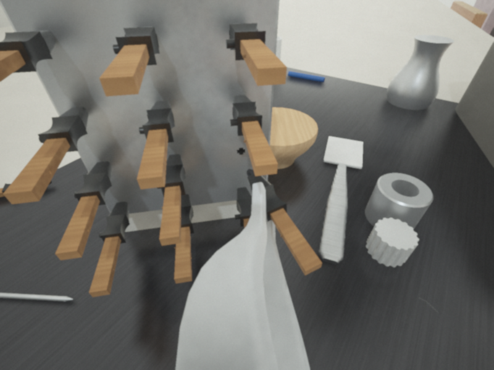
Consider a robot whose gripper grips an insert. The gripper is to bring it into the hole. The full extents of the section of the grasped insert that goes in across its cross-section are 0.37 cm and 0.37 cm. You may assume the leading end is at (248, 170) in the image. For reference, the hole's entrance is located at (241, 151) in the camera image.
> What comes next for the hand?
Swing the insert's back end 13° to the left and 8° nearer to the camera, pivoting on its leading end. Turn it 9° clockwise, as seen from its back end. Move the insert 1 mm to the left and 4 mm nearer to the camera. Then push it straight in.

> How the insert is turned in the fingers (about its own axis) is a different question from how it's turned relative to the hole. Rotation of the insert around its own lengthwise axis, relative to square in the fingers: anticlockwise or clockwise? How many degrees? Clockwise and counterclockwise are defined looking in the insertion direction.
Unclear from this view: probably between 34° clockwise and 4° anticlockwise. I'd look again from closer, or from another side.
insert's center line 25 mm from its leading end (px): (273, 208)
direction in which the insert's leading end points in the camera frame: [-0.41, -0.67, 0.63]

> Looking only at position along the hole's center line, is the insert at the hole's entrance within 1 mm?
no
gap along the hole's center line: 11 mm
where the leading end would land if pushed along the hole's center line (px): (244, 156)
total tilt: 15°
